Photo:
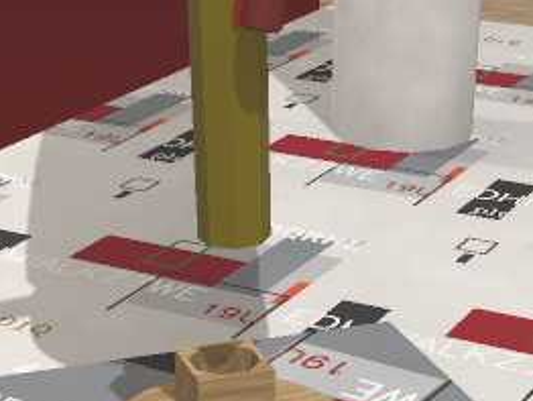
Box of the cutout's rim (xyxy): [189, 344, 259, 374]
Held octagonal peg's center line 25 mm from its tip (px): (231, 151)
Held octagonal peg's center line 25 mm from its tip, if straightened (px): (234, 151)
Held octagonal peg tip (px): (234, 236)
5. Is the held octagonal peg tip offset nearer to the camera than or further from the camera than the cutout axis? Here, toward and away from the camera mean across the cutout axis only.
Further
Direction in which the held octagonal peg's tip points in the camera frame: [0.02, 0.87, 0.49]
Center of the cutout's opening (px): (224, 359)
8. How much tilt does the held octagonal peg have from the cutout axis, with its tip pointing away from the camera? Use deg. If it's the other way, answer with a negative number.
0
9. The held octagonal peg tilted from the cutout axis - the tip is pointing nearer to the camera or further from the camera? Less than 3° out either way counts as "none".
none
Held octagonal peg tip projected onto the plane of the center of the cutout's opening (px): (235, 355)
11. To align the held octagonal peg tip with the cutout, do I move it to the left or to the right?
Left
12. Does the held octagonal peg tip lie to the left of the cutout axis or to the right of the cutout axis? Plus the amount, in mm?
Right, 3.3 mm
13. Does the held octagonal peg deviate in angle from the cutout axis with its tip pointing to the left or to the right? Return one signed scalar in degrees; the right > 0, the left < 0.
1
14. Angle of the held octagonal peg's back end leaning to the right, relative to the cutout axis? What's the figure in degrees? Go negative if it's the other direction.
-1
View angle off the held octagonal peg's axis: 70°
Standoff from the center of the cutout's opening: 37.5 mm
